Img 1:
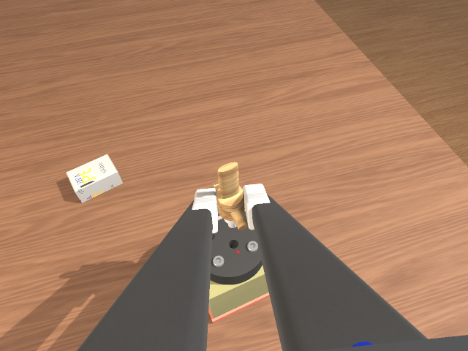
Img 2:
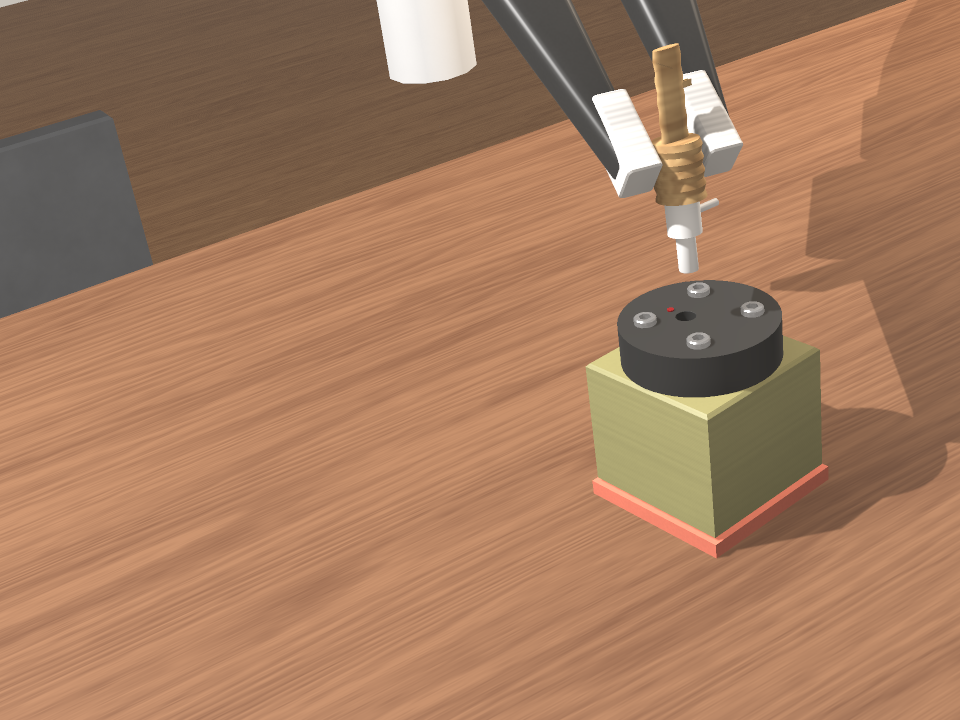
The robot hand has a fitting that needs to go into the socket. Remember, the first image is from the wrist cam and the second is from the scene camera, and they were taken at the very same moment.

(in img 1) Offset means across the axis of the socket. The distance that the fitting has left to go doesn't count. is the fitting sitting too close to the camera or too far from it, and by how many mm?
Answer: too far from the camera, 4 mm

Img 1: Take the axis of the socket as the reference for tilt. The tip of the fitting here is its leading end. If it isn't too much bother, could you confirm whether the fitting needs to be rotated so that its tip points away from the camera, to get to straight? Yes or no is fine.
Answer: No

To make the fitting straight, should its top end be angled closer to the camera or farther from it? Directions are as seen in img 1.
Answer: It should be angled farther from the camera.

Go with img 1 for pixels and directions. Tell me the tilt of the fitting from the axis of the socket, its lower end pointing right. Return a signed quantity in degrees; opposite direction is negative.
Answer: +1

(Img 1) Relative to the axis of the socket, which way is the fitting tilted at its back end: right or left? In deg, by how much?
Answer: 1° left

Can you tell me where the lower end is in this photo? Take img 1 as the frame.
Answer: [232, 223]

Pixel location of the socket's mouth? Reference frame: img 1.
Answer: [233, 244]

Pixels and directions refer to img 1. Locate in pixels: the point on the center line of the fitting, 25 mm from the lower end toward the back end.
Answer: [231, 204]

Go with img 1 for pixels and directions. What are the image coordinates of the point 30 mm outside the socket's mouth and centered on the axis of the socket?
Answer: [232, 217]

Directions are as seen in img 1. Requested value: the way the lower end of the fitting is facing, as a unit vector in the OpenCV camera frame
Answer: [0.02, 0.53, 0.85]

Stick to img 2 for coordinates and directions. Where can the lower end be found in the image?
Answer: [688, 270]

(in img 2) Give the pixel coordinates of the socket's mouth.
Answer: [685, 316]

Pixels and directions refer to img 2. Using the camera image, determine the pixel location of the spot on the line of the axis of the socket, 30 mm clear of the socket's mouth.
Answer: [678, 216]

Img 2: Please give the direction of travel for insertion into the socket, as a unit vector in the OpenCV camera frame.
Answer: [0.13, 0.86, 0.49]

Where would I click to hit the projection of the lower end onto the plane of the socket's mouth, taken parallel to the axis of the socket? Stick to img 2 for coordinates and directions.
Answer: [692, 322]

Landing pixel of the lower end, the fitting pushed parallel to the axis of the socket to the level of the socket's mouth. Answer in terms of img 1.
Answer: [233, 237]

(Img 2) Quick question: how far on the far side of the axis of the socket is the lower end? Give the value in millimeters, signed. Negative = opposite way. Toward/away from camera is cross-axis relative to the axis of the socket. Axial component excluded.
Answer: -4

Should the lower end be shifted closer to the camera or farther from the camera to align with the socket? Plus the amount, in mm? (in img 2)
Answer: 4 mm farther

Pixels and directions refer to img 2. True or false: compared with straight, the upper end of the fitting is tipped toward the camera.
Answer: False

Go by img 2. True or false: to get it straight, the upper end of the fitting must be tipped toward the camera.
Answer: True
